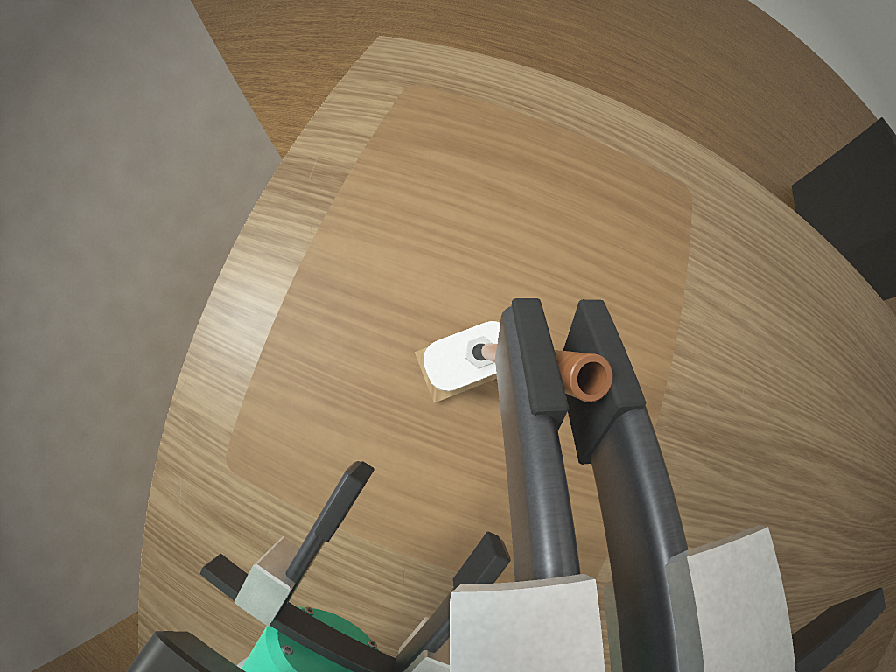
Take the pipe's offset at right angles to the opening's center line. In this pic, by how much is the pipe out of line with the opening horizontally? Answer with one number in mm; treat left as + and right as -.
-1 mm

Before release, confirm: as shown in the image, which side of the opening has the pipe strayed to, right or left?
Right

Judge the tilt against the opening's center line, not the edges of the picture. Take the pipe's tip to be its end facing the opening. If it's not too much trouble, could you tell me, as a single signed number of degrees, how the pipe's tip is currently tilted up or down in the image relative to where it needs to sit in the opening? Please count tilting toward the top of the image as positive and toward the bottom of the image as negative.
+10°

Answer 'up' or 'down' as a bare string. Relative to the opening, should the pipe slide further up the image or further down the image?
up

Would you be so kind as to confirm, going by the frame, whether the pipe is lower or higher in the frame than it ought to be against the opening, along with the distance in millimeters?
Lower, 4 mm

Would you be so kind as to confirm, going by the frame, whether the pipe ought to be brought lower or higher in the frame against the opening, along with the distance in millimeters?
Higher, 4 mm
